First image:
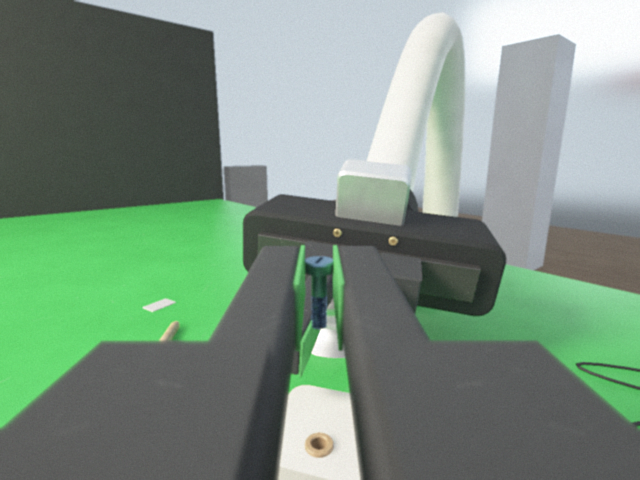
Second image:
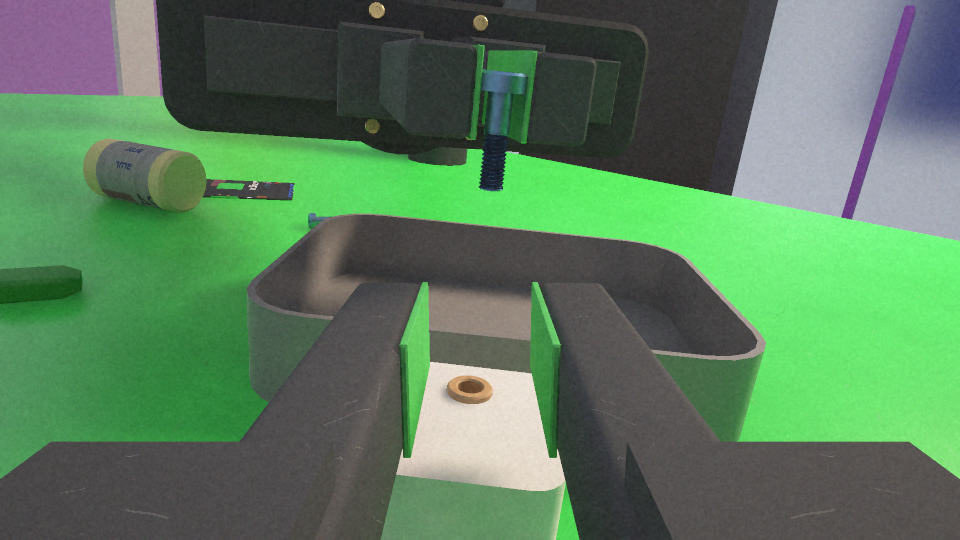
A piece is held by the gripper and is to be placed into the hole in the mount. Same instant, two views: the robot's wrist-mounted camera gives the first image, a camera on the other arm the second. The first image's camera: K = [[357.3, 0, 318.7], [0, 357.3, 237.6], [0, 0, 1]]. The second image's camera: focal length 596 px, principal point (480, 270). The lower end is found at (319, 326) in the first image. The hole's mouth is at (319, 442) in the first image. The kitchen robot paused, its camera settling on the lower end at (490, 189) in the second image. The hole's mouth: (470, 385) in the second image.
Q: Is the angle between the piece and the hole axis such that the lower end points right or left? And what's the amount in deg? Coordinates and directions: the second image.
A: 0°
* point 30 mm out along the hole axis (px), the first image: (319, 365)
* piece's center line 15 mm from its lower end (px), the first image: (319, 282)
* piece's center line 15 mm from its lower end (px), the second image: (498, 110)
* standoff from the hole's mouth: 4.42 cm
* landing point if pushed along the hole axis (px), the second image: (470, 385)
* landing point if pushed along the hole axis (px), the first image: (319, 442)
